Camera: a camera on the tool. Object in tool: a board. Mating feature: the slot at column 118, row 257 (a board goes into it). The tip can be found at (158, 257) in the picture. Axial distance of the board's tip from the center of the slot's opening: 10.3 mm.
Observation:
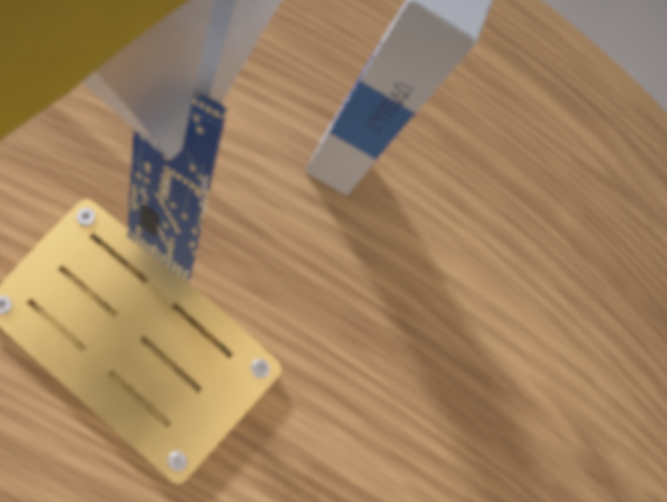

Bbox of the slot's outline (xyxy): [88, 231, 149, 284]
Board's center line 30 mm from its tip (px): (167, 183)
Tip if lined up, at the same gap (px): (116, 246)
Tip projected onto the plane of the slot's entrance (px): (157, 267)

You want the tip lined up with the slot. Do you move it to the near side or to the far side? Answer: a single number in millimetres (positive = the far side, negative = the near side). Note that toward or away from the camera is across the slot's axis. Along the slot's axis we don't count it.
4

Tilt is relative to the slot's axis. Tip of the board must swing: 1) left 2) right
2

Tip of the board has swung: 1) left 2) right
1

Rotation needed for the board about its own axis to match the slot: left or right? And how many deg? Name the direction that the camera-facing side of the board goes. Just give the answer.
0°

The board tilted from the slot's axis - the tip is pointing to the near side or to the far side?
Near side

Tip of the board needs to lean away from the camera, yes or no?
Yes
